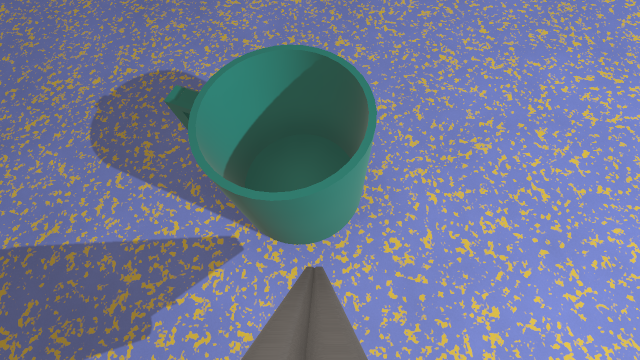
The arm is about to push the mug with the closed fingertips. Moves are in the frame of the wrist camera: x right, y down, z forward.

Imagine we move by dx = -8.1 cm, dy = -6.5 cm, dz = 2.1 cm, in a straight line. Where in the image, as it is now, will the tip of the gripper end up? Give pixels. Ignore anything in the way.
(170, 143)

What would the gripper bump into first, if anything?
The mug
